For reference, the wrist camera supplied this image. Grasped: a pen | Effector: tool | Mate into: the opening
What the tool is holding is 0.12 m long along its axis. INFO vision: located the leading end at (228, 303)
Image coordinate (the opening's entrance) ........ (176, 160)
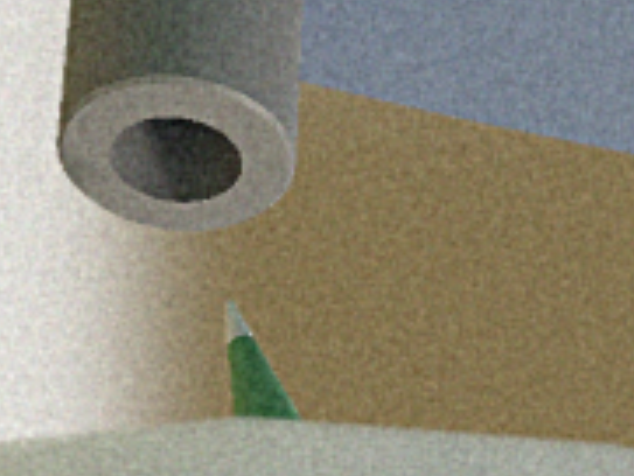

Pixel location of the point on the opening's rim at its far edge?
(174, 201)

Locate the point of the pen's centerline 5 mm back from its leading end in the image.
(246, 359)

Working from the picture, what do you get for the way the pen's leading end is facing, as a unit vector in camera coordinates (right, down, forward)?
[-0.29, -0.88, 0.38]

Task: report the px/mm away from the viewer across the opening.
8.7

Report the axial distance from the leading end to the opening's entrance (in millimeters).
11.1 mm

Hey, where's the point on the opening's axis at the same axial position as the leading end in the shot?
(167, 287)

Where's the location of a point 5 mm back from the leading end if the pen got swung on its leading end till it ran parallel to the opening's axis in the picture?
(224, 362)

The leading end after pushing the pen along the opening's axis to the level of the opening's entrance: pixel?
(235, 177)

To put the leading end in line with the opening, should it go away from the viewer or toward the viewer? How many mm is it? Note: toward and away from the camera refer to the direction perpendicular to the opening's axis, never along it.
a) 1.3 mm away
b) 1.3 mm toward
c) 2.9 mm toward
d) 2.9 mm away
b

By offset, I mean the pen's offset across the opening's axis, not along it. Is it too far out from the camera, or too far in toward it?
Too far out from the camera, 1.3 mm.

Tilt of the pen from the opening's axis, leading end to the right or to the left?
left

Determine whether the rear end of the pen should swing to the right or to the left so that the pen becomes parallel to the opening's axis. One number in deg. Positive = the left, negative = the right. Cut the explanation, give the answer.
18

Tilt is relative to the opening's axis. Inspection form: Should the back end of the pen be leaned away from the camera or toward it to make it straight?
The back end should be leaned 4° away from the camera.

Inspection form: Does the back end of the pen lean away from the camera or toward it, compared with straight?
The back end leans 4° toward the camera.

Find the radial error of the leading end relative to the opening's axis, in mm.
4.6 mm
